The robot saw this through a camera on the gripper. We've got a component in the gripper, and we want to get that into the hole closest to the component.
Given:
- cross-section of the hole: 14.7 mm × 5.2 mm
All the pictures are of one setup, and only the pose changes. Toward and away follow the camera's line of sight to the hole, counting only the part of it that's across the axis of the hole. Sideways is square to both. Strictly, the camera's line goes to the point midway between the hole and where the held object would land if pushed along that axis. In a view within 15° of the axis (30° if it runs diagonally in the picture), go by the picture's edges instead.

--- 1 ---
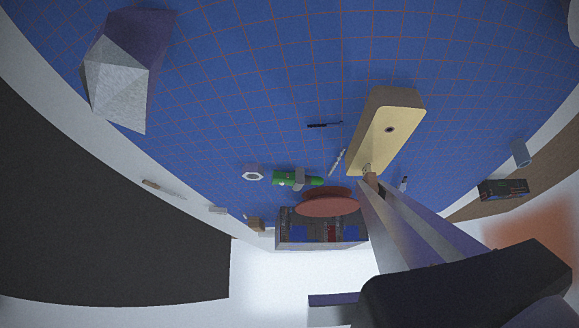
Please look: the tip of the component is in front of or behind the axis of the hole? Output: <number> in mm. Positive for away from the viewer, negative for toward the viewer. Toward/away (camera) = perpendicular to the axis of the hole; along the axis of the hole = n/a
0.0
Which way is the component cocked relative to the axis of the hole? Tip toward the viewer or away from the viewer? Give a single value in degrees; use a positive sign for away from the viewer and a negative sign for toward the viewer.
0
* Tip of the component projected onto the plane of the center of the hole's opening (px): (366, 167)
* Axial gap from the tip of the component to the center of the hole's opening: 0.2 mm

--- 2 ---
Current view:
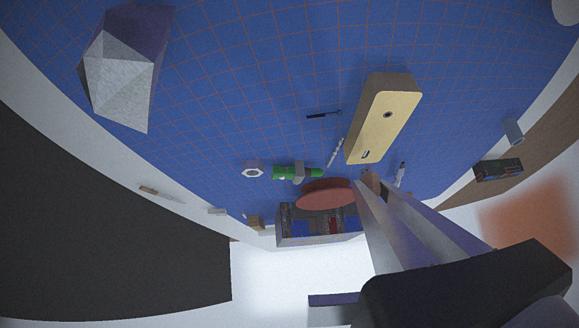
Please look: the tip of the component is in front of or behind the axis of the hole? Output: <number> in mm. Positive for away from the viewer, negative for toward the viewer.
1.5
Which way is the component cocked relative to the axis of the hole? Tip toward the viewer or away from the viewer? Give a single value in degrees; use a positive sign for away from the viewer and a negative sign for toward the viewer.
2
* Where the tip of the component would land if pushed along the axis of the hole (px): (363, 156)
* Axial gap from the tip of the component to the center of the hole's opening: 11.2 mm

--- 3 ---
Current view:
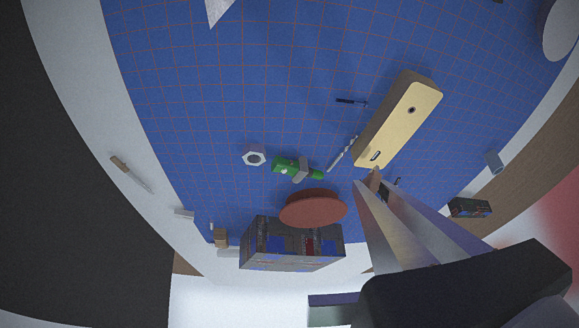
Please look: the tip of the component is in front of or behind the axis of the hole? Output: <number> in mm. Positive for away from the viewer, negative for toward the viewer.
2.5
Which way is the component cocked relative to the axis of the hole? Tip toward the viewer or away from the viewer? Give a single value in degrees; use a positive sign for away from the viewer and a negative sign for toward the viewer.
14
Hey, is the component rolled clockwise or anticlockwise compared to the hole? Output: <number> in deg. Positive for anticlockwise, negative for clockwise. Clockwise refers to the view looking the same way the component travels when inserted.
-2
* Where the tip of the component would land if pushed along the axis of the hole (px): (371, 159)
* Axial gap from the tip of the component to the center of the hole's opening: 11.6 mm

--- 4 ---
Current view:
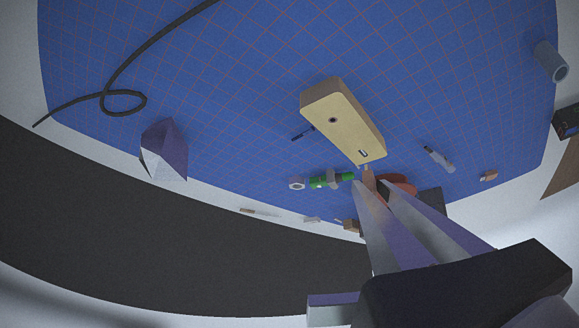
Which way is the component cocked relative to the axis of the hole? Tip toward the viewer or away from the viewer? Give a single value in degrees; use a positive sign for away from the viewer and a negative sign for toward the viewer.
13
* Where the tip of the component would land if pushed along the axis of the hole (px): (366, 153)
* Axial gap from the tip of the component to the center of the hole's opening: 16.6 mm

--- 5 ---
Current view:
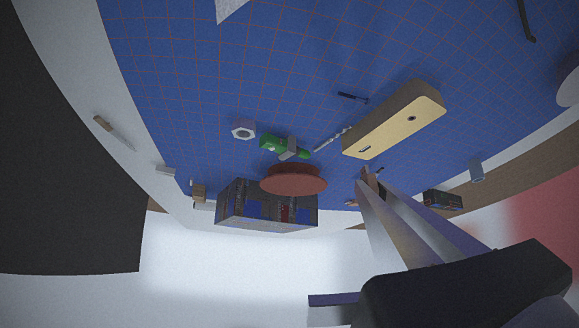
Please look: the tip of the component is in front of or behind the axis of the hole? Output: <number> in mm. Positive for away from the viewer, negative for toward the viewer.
-4.1
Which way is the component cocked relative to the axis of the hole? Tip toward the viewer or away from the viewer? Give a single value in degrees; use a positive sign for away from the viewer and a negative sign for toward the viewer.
-7
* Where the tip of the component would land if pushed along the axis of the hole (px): (362, 147)
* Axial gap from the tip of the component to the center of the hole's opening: 19.0 mm
